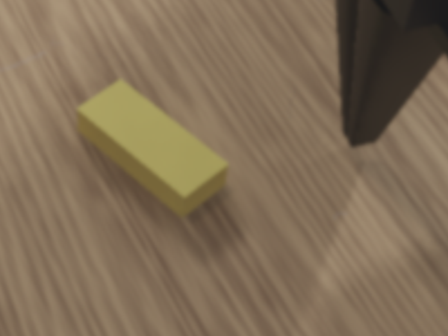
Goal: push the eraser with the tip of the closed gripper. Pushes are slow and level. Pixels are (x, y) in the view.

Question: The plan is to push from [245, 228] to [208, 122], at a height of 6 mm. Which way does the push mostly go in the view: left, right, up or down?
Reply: up

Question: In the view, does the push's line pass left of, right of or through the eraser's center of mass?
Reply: Right of it

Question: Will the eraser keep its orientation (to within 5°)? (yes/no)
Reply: no
